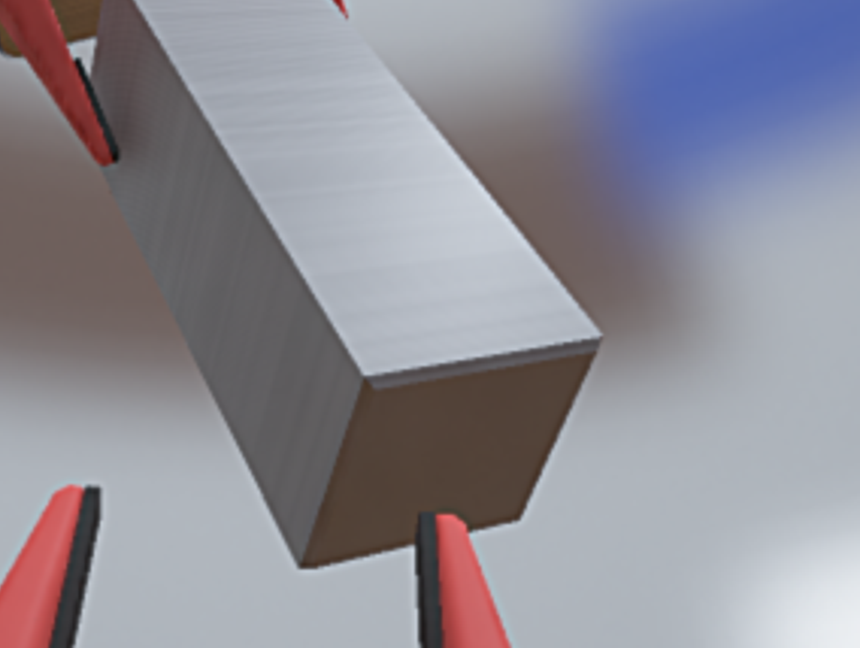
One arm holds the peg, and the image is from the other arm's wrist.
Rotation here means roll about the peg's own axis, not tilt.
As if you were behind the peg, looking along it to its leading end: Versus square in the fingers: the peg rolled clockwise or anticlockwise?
Anticlockwise
